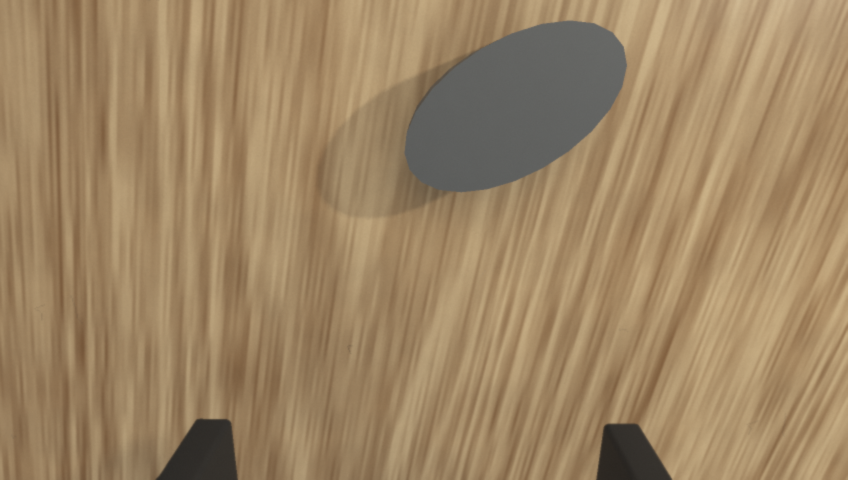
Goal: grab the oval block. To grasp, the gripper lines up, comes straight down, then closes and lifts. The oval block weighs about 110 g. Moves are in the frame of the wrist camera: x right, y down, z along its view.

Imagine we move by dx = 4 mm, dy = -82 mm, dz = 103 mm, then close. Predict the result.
A finger hits the oval block on the way in.
